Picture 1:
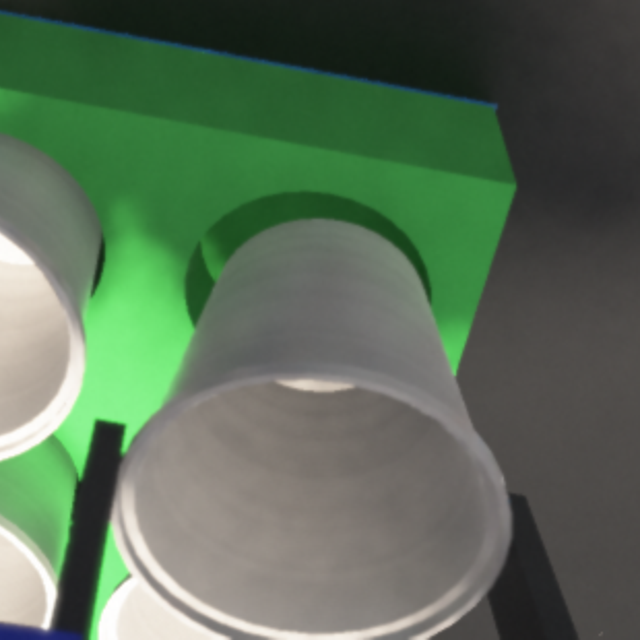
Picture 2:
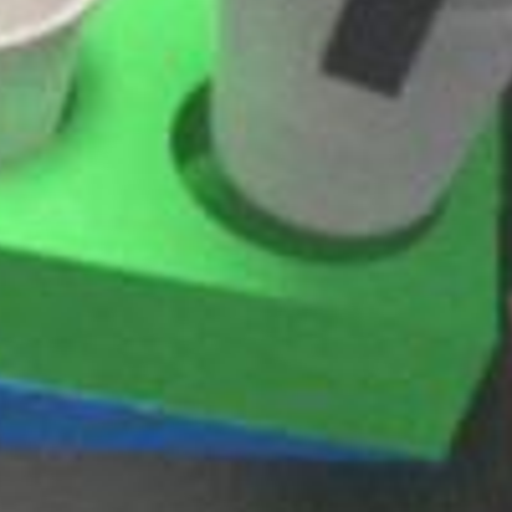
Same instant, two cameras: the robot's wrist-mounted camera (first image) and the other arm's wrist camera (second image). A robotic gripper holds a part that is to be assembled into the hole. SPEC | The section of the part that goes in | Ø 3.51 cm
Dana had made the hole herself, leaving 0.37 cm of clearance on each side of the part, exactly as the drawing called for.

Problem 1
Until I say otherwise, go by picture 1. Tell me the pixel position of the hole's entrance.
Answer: x=306, y=299
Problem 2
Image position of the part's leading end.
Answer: x=319, y=309
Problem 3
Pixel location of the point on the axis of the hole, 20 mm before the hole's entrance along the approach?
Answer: x=300, y=376
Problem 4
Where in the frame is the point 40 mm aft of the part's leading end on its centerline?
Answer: x=310, y=497
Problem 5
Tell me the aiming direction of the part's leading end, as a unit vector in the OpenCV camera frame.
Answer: [0.06, -0.45, 0.89]
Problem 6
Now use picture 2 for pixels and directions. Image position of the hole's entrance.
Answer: x=311, y=156
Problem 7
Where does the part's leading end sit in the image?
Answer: x=332, y=143
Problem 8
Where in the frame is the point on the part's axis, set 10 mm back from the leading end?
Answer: x=346, y=92
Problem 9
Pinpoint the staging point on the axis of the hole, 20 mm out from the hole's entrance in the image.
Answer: x=339, y=53
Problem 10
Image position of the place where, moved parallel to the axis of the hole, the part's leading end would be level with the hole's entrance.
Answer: x=325, y=168
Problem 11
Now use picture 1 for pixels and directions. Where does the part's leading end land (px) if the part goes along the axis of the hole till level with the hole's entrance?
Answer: x=320, y=290
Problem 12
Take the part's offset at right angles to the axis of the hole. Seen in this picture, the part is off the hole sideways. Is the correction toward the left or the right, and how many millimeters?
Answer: Toward the left, 2.2 mm
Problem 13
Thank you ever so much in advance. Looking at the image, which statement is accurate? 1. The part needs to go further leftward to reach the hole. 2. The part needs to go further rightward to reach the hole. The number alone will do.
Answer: 1
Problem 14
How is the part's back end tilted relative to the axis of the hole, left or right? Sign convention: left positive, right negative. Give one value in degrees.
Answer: -1
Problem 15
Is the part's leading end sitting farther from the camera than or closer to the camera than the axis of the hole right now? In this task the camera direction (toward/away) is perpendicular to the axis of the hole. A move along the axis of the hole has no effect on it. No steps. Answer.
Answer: Closer
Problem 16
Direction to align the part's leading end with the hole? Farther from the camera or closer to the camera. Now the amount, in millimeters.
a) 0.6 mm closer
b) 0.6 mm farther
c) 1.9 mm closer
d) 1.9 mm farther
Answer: d
